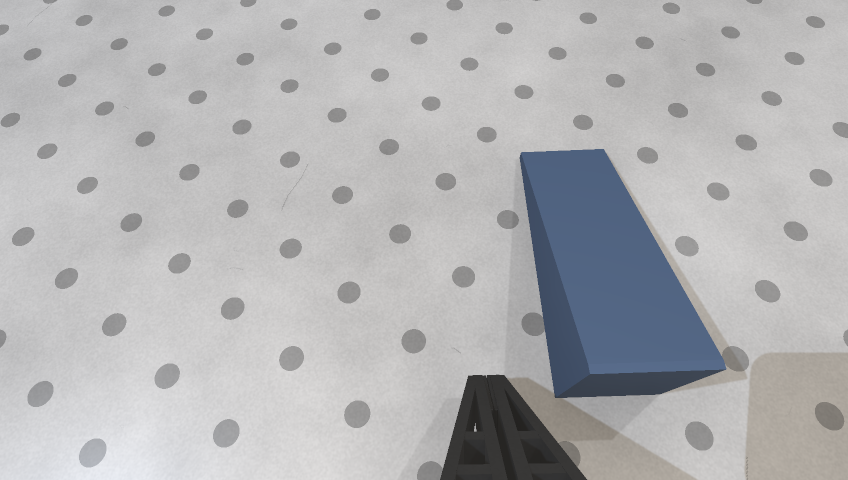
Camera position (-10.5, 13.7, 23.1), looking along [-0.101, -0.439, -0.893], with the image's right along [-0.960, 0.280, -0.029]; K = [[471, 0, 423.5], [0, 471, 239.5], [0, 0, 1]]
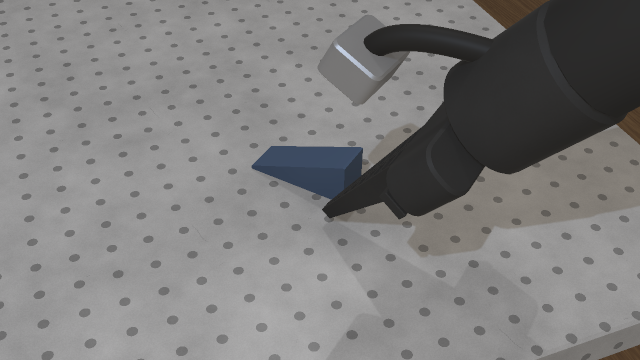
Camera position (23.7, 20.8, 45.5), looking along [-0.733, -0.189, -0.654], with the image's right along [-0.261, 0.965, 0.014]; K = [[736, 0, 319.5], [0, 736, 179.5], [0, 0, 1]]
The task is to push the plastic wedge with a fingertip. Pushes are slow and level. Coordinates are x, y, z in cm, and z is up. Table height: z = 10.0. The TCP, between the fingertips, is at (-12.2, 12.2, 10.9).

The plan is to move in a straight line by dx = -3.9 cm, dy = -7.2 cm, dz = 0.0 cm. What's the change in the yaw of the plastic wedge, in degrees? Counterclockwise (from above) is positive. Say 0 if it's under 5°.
0

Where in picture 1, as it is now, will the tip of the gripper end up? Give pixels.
(526, 134)
